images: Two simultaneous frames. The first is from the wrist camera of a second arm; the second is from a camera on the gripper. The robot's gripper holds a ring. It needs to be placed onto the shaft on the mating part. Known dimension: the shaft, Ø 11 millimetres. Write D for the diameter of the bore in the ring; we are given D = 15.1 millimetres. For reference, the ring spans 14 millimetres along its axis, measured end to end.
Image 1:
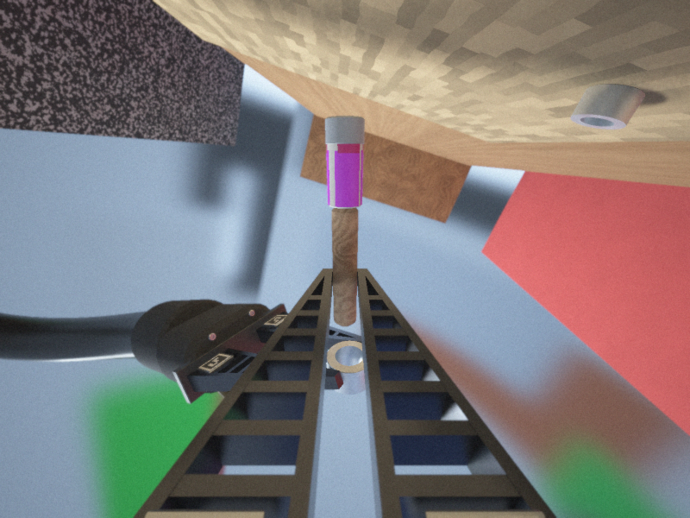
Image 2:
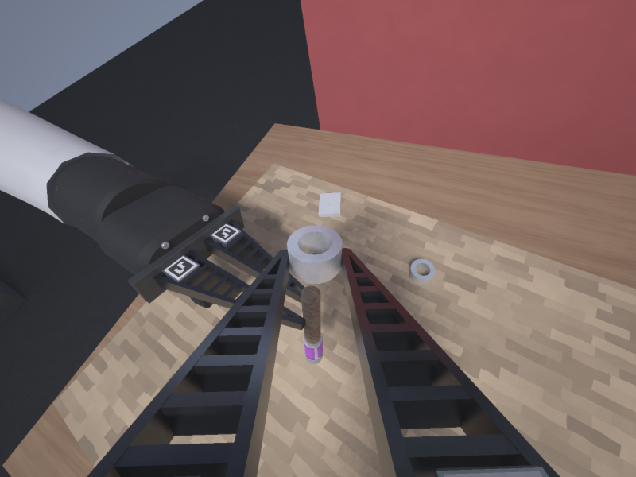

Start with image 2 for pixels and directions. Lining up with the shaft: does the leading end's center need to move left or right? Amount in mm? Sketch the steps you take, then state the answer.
Leading end at [315, 263], shaft at [310, 292]
Gap along the axis ≈ 22.5 mm
Pushed straight on, it lands at [316, 290]
Its miss has a component of 5.6 px right
Scale that way ≈ 1.84 px/mm
Offset = 5.6 / 1.84 = 3.0 mm
Answer: Left, 3.0 mm
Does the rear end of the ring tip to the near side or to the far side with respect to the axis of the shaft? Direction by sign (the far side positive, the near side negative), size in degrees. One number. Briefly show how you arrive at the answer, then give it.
If it were straight, the ring would be seen about 40° from end-on
It's seen about 42° from end-on
Its rear end leans 42 - 40 = 2° to the far side, so its leading end points to the near side
Answer: +2
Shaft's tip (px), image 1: [345, 322]
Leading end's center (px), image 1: [349, 355]
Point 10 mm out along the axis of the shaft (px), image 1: [345, 338]
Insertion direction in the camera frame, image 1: [0.00, -0.92, -0.38]
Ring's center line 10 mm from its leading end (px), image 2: [314, 248]
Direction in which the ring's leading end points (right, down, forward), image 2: [0.02, 0.75, 0.67]
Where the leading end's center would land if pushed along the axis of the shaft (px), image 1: [349, 319]
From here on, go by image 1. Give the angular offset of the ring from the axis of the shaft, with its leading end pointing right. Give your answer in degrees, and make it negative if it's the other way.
-1
